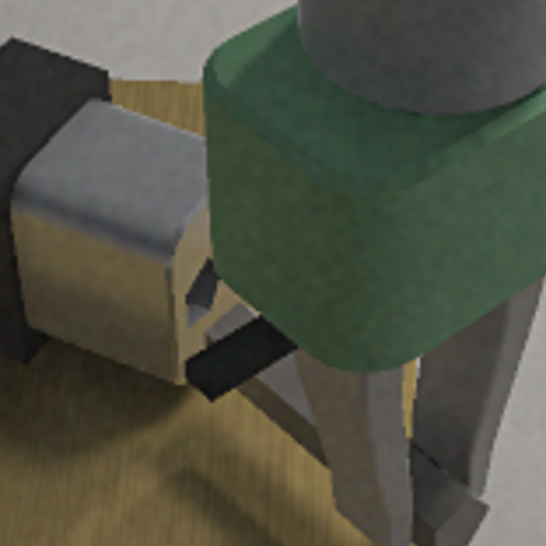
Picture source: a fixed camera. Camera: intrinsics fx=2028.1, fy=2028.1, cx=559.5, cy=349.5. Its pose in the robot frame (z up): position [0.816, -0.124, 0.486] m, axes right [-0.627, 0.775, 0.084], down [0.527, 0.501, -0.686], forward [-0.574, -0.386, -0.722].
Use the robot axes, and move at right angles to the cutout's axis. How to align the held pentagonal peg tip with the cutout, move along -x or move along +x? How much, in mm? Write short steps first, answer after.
Move toward the bottom of the picture ≈ -7.5 mm, along [0.74, 0.21, -0.64]
Move to the far side ≈ -0.1 mm, along [-0.62, -0.18, -0.77]
x: -7.5 × 0.74 + -0.1 × -0.62 = -5.5 mm
So: 5.5 mm -x

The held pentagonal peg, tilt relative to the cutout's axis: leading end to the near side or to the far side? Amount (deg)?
14° to the far side

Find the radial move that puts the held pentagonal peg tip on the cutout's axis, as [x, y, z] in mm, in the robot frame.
[-5.5, -1.6, 4.9]

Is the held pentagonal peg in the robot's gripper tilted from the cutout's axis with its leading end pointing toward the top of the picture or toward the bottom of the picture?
up

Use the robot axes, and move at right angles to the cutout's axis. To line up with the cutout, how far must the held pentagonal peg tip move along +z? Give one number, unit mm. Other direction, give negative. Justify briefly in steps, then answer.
Move toward the bottom of the picture ≈ -7.5 mm, along [0.74, 0.21, -0.64]
Move to the far side ≈ -0.1 mm, along [-0.62, -0.18, -0.77]
z: -7.5 × -0.64 + -0.1 × -0.77 = 4.9 mm
So: 4.9

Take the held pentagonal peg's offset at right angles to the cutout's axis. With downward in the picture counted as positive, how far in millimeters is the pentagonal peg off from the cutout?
+7.5 mm

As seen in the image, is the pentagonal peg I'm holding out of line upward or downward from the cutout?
downward

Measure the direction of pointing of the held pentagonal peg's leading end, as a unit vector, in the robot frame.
[-0.09, -1.00, 0.00]

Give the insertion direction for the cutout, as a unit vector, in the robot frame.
[0.28, -0.96, 0.00]

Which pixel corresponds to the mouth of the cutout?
(203, 291)

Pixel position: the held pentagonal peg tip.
(230, 332)

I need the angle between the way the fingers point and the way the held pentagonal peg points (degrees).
90

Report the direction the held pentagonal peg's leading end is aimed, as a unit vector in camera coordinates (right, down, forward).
[-0.71, -0.55, 0.44]

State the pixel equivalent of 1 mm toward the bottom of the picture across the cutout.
3.8

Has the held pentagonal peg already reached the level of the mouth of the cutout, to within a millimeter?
no

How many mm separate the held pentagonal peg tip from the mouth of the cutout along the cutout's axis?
11.2 mm

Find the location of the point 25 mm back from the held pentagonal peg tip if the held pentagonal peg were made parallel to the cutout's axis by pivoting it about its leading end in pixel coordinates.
(316, 365)

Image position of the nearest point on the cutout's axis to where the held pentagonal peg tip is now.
(240, 306)

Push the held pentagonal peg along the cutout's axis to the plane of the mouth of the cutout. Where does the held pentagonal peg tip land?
(193, 318)
